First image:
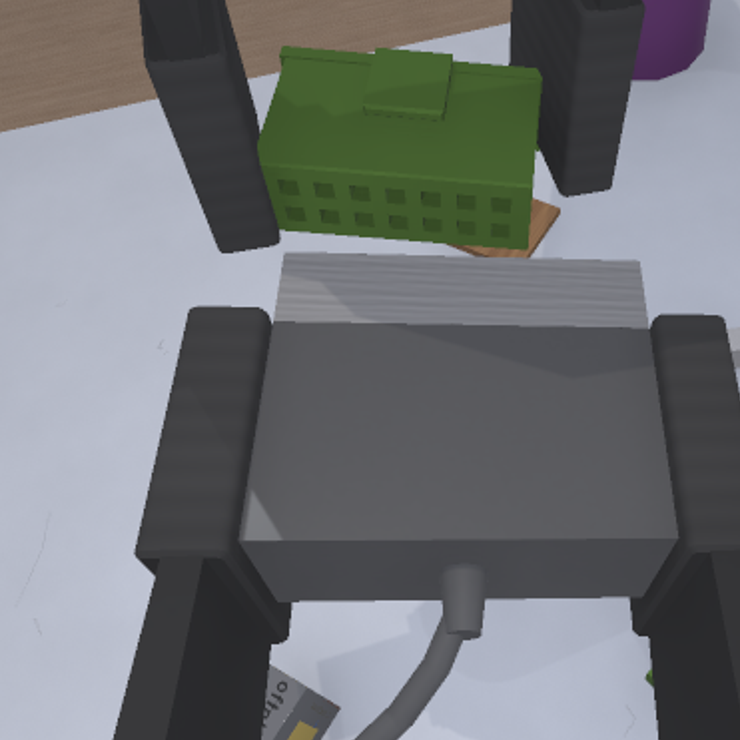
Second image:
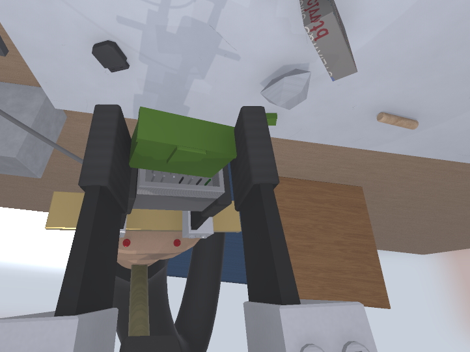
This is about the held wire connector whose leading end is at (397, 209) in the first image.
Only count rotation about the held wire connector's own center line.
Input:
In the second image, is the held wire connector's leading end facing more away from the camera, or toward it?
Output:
Away
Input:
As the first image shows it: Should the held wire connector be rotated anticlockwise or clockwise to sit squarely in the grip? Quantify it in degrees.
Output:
0 deg
